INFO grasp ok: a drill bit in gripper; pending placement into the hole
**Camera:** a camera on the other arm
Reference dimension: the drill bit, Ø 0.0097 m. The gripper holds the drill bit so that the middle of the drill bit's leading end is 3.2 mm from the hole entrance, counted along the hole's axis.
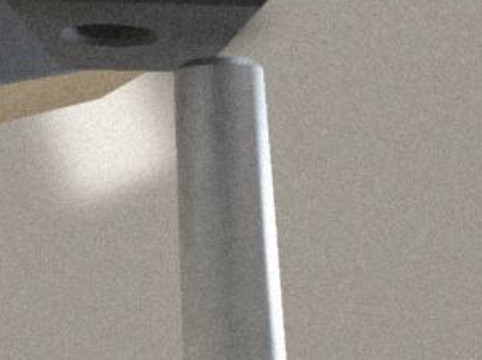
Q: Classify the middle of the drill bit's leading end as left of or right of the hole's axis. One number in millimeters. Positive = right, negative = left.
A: +12.0
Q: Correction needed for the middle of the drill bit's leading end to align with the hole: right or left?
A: Left
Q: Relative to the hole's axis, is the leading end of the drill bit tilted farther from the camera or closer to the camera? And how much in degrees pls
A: 0°
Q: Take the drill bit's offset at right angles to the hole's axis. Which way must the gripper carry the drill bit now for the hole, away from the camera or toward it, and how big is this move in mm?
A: Away from the camera, 1.2 mm.
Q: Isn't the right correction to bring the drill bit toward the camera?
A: No
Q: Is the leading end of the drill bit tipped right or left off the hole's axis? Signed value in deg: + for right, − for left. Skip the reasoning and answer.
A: -2
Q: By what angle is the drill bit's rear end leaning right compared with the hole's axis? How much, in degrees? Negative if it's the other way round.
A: +2
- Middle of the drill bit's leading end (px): [217, 63]
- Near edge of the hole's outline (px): [106, 25]
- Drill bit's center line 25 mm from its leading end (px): [230, 313]
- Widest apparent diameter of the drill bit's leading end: 71 px
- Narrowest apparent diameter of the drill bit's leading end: 12 px
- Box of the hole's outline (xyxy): [67, 25, 153, 45]
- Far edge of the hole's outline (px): [114, 45]
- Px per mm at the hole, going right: 8.7
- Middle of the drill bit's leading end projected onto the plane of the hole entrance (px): [216, 35]
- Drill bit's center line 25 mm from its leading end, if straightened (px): [220, 313]
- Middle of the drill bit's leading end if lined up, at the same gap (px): [109, 63]
